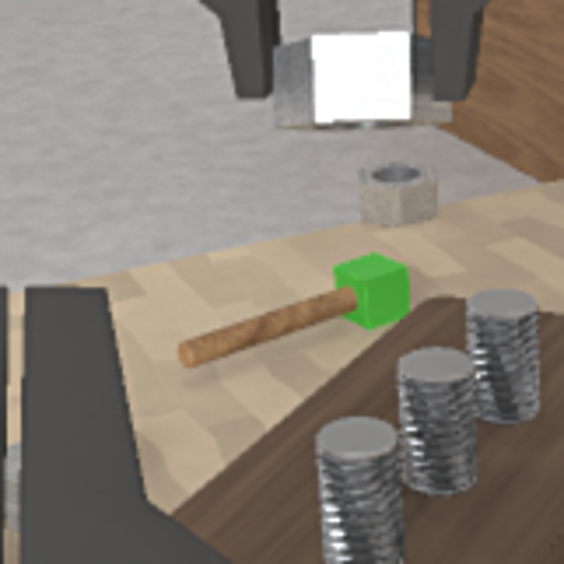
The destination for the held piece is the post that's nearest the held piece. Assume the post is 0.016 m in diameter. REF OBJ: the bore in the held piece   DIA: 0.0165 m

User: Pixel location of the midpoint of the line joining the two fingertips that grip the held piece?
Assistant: (355, 91)
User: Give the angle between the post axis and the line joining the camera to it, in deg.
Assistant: 61.7
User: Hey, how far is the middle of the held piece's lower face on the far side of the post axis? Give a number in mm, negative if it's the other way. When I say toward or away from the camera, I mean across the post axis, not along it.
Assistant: -11.1
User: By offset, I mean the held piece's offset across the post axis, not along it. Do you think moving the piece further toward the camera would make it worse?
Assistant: Yes
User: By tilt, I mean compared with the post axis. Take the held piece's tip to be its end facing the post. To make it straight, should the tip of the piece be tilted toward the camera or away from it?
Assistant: The tip should be tilted 20.5° away from the camera.
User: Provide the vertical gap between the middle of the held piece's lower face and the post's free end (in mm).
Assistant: 63.8
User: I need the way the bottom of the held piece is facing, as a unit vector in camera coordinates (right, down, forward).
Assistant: [0.04, 1.00, -0.02]
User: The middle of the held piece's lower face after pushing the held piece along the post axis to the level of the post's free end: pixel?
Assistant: (380, 463)
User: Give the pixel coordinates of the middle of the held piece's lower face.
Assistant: (362, 125)
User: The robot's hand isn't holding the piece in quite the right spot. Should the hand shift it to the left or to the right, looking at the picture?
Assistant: It should shift it to the left.
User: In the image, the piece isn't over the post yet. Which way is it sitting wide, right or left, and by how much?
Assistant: Right, 4.0 mm
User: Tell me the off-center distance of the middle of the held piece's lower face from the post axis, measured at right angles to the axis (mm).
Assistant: 11.7
